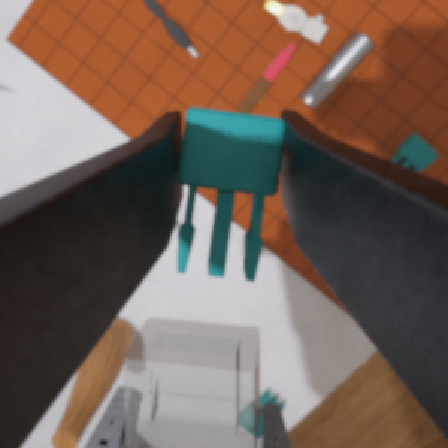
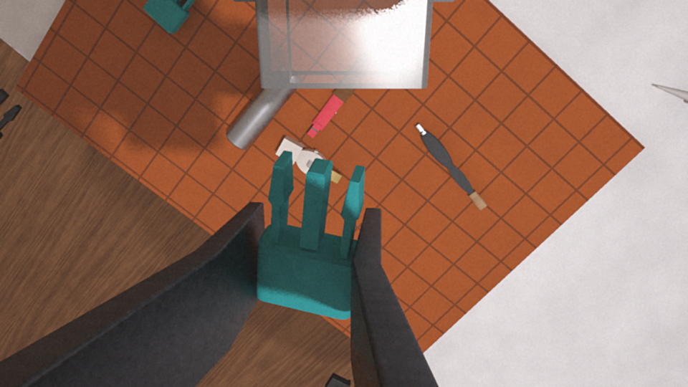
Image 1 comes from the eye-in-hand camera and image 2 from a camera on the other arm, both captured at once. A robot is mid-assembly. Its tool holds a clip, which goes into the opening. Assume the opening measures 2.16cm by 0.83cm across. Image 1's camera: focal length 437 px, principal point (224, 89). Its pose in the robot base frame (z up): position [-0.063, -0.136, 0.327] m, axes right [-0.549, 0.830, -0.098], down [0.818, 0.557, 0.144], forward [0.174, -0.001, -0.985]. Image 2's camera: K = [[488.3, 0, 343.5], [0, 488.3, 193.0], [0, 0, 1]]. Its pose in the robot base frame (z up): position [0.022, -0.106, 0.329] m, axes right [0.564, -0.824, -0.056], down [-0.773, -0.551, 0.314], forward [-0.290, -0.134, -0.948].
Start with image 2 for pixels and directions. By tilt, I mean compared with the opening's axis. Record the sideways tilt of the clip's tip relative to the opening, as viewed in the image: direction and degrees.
Right, 6°

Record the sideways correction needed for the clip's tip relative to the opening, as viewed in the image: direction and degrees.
Left, 6°

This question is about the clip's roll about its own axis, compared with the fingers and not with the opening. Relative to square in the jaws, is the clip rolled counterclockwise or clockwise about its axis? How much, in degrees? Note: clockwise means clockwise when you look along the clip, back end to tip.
counterclockwise, 4°

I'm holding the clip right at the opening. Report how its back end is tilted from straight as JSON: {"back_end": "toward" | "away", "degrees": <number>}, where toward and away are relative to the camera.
{"back_end": "away", "degrees": 8}

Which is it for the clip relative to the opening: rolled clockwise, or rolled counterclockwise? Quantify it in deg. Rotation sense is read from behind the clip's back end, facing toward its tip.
counterclockwise, 11°

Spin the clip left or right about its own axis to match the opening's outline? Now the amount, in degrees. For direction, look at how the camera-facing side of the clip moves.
right, 11°

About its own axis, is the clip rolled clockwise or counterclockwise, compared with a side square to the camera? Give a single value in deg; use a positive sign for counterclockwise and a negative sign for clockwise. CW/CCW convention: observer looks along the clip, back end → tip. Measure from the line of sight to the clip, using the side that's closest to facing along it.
11
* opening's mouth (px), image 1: (195, 341)
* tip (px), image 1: (215, 272)
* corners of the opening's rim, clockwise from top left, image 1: (159, 328), (240, 336), (236, 356), (149, 348)
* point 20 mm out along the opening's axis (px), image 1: (195, 263)
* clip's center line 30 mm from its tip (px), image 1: (231, 150)
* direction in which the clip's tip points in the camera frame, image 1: [-0.13, 0.99, -0.07]
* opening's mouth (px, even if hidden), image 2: (343, 78)
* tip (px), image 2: (320, 165)
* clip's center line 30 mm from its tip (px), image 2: (309, 271)
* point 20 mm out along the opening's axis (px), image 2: (343, 170)
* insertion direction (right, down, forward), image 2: [0.00, -0.91, -0.41]
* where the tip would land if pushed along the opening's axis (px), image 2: (318, 79)
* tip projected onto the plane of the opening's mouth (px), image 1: (215, 345)

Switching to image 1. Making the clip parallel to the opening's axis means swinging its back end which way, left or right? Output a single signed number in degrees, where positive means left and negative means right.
8

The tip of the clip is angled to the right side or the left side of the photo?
It is angled to the left side.
